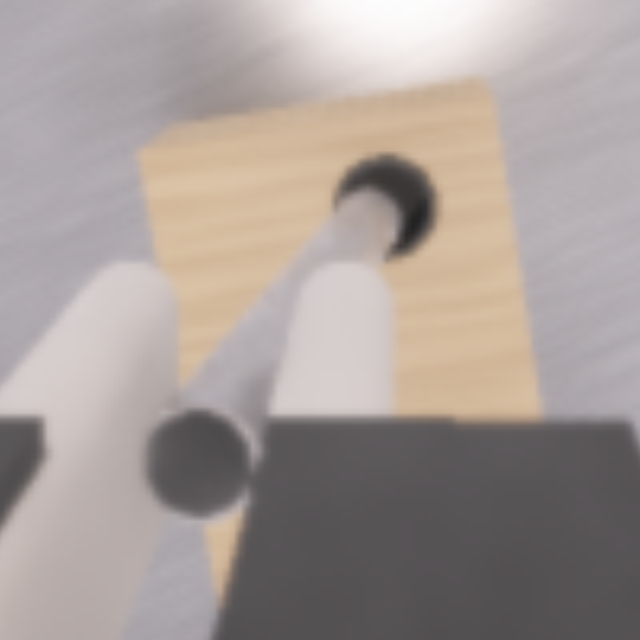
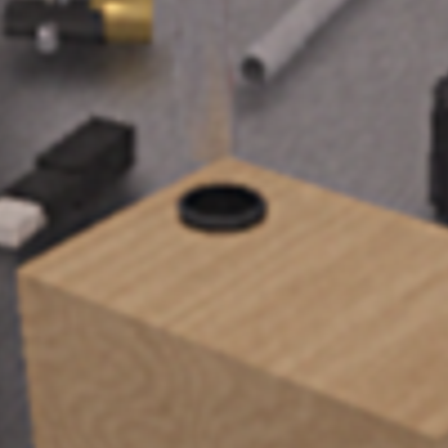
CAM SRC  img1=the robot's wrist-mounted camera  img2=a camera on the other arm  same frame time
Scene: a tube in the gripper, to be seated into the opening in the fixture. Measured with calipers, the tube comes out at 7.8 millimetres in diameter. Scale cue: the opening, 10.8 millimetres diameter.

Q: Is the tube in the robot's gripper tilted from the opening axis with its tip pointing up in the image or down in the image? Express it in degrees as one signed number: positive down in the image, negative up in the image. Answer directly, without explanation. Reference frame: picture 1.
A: 0
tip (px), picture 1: (367, 221)
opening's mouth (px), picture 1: (385, 209)
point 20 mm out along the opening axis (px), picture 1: (384, 229)
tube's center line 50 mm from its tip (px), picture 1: (326, 281)
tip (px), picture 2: (211, 148)
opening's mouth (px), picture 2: (221, 200)
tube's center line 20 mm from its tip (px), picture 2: (199, 12)
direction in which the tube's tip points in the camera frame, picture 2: [0.03, 0.81, 0.59]
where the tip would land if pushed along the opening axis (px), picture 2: (213, 206)
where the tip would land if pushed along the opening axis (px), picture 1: (368, 212)
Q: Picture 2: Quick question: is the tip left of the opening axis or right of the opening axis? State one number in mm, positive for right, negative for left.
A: -1.3
